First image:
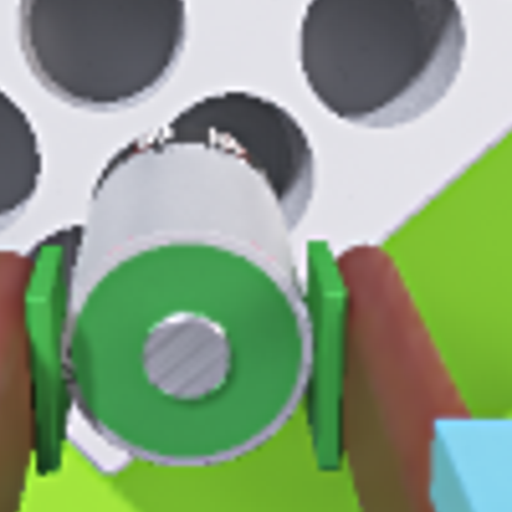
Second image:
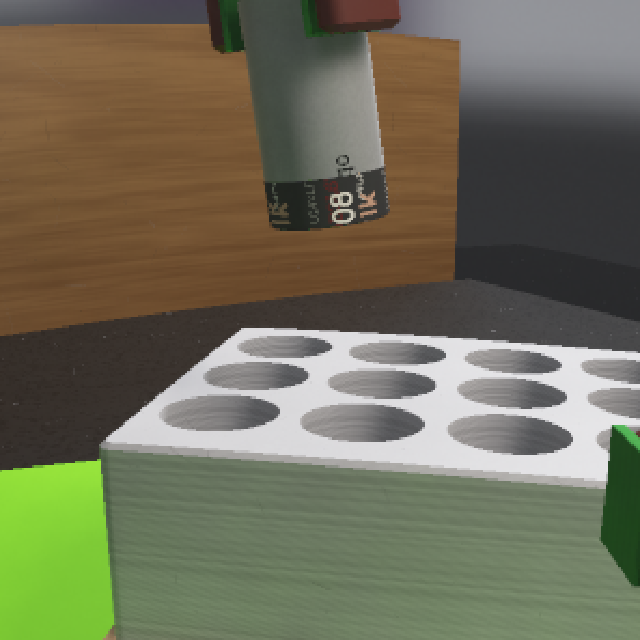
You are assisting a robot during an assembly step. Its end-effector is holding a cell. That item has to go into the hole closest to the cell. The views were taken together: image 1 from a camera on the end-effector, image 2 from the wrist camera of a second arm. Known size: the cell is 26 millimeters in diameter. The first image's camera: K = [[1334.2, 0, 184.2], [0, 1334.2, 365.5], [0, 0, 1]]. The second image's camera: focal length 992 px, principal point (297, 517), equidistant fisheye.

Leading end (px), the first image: (184, 220)
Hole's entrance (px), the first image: (233, 176)
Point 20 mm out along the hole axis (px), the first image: (245, 190)
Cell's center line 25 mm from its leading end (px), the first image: (185, 277)
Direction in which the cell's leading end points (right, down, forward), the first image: [0.00, -0.37, 0.93]
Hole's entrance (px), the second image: (361, 421)
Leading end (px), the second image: (330, 219)
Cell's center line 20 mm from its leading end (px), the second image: (318, 129)
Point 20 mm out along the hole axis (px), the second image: (363, 333)
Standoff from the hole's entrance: 44 mm
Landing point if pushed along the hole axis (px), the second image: (328, 411)
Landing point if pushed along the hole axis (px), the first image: (171, 183)
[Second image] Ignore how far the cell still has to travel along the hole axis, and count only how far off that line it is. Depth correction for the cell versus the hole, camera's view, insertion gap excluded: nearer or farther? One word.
nearer
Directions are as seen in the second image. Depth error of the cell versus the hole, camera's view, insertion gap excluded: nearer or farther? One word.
farther
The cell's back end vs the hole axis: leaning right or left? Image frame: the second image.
Left
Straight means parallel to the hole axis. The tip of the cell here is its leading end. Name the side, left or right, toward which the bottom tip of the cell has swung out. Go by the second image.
right
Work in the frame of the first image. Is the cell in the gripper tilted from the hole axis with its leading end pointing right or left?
Right
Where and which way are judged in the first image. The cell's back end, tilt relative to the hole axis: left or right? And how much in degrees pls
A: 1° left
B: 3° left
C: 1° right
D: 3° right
B
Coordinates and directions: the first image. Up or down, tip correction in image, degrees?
Down 8°
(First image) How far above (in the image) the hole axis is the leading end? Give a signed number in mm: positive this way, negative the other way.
-1
